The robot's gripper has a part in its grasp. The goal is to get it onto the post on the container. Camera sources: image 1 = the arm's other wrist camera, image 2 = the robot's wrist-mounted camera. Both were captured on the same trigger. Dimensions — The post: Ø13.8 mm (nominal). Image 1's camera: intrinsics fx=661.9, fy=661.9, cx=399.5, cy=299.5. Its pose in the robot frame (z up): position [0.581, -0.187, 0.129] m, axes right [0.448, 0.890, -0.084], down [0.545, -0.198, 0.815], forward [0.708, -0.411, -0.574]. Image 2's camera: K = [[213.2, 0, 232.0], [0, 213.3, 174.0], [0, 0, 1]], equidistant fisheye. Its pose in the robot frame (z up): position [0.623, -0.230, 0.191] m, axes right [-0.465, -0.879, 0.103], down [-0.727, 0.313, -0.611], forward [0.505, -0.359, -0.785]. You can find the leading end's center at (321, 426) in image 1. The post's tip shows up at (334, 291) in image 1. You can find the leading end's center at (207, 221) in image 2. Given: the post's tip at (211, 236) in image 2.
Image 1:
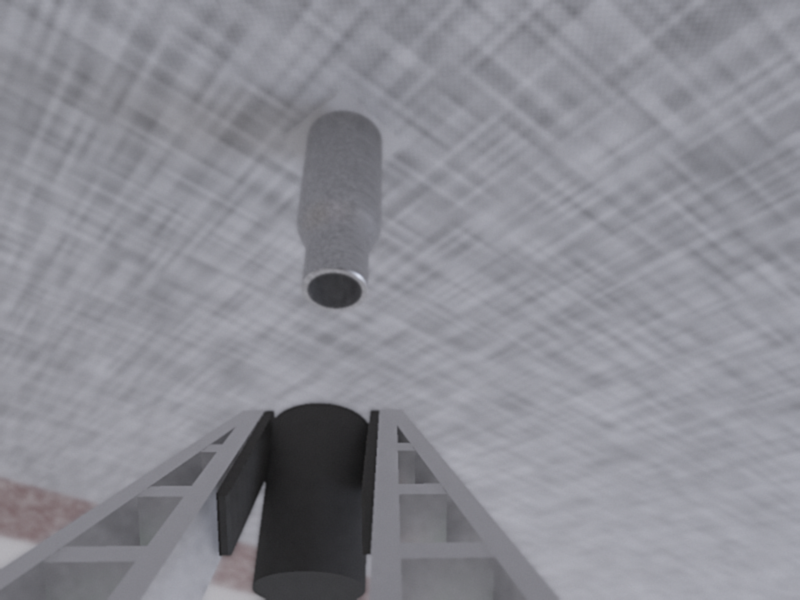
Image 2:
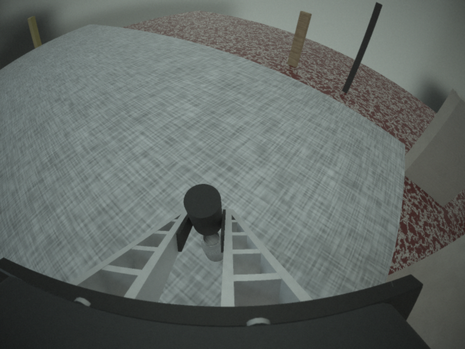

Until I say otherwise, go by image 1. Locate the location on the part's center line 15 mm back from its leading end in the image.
(315, 510)

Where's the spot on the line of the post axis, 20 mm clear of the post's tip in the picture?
(329, 372)

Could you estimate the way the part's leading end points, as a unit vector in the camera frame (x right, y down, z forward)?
[-0.01, -0.76, 0.64]

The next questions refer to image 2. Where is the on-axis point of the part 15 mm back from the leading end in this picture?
(204, 211)

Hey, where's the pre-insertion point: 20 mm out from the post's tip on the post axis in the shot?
(208, 227)

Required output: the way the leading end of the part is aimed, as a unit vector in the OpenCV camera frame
[-0.01, 0.54, 0.84]

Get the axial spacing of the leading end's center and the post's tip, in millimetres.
31.4

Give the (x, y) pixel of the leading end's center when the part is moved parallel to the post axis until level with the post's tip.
(212, 236)

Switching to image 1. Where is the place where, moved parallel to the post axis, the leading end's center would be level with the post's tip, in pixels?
(331, 291)

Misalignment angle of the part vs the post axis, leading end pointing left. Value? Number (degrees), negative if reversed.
0

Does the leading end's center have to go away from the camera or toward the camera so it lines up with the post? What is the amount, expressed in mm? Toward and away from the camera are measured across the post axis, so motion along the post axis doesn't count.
0.1 mm toward

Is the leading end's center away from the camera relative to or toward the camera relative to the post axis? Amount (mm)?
0.1 mm away

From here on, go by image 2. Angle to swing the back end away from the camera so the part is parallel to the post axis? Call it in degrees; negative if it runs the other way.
0

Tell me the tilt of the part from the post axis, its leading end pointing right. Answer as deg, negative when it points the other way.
0
